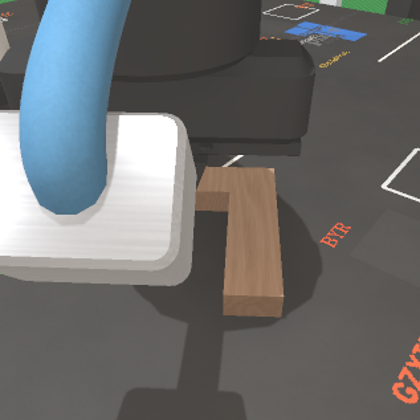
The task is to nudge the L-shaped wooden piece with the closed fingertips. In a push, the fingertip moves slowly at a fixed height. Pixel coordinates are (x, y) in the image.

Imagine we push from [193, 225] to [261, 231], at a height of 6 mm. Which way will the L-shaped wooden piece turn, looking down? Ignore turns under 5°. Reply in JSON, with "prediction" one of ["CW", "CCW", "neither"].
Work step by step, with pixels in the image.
In the image, it goes mostly right.
The center of mass is at [227, 214].
The push's line passes below the center of mass.
Pushing right, below the center of mass, turns it counterclockwise.
Answer: {"prediction": "CCW"}
